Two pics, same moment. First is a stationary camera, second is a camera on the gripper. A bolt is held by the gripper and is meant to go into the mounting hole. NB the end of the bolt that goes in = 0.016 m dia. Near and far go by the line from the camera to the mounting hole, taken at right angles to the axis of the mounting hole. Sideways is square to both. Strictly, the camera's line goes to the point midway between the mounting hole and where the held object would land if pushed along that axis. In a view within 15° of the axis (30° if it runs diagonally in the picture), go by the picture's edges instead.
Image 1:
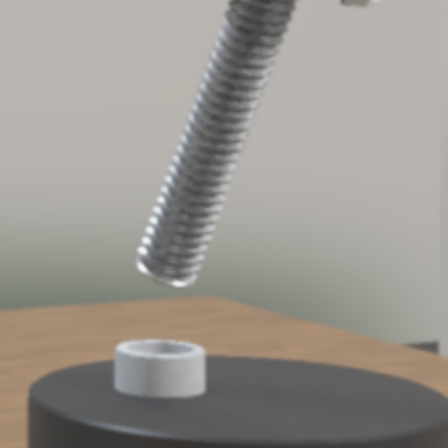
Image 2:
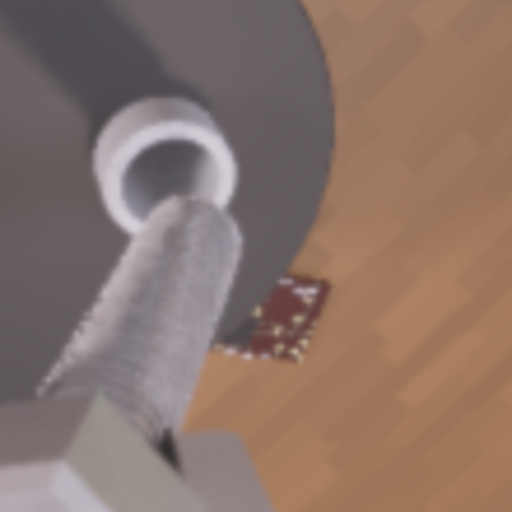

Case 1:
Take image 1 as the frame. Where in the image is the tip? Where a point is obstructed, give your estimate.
[164, 272]

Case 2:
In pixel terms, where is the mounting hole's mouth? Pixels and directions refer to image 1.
[160, 348]

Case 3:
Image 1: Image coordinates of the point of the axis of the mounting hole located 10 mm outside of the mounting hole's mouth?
[160, 307]

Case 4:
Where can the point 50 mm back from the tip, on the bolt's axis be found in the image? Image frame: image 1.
[228, 96]

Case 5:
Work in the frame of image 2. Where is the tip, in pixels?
[191, 243]

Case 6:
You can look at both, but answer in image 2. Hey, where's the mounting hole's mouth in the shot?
[170, 183]

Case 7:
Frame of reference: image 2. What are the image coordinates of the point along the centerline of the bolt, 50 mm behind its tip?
[130, 369]

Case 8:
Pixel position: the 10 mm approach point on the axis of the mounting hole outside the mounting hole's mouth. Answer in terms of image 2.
[183, 212]

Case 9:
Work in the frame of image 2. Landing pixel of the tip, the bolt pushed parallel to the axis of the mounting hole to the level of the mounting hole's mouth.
[166, 185]

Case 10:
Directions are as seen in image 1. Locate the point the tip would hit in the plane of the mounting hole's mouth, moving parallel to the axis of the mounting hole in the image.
[163, 348]

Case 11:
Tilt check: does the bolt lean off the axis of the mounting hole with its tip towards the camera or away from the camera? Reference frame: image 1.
Away

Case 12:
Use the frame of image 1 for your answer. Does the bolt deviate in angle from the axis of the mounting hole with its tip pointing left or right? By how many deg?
Left, 17°

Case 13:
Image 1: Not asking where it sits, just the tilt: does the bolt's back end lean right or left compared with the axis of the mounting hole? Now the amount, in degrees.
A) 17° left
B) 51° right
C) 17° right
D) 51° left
C

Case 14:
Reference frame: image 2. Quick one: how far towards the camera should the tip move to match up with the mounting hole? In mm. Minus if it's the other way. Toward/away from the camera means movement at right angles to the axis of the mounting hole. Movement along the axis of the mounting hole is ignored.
0.0
